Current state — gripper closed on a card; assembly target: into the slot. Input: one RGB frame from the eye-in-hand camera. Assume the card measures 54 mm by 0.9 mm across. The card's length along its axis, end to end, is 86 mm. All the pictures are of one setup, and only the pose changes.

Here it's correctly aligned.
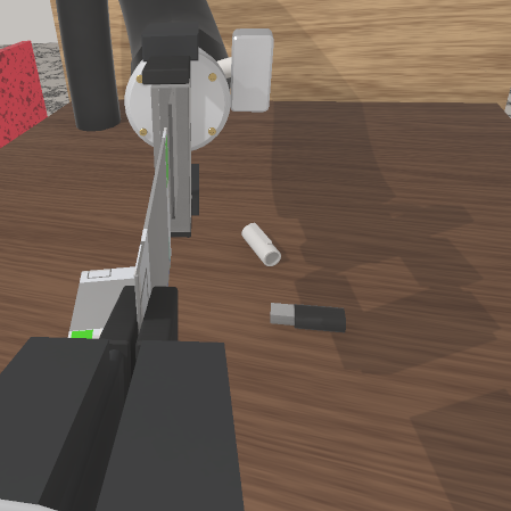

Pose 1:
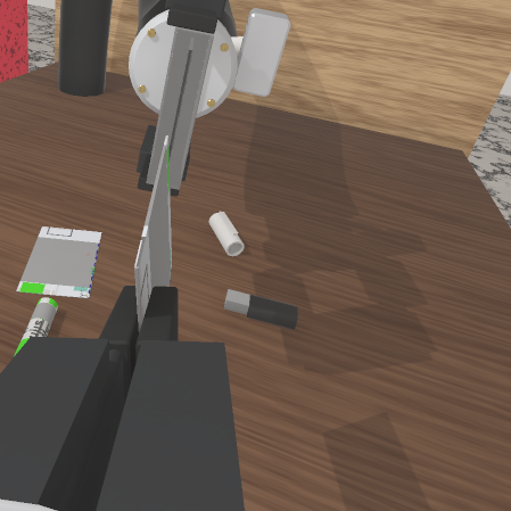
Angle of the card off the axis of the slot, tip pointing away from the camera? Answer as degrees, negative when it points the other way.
2.8

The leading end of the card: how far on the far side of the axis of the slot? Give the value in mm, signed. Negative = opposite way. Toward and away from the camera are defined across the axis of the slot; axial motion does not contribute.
25.3

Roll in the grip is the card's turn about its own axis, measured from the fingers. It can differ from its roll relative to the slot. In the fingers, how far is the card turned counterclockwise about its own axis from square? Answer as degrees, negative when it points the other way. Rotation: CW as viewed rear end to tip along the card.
0.0

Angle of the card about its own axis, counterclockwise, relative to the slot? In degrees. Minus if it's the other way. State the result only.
12.5

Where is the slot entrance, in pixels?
(177, 115)

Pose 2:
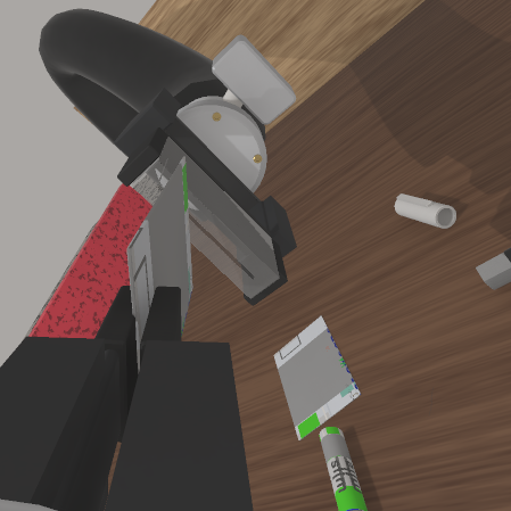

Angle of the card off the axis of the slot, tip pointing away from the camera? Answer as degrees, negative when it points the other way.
4.9

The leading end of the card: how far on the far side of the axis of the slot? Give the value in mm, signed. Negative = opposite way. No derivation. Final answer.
-4.1

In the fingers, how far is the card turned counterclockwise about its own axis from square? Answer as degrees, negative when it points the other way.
2.6

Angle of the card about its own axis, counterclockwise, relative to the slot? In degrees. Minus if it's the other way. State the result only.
-40.8

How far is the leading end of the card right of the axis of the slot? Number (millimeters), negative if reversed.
-7.5

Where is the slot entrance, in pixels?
(206, 233)
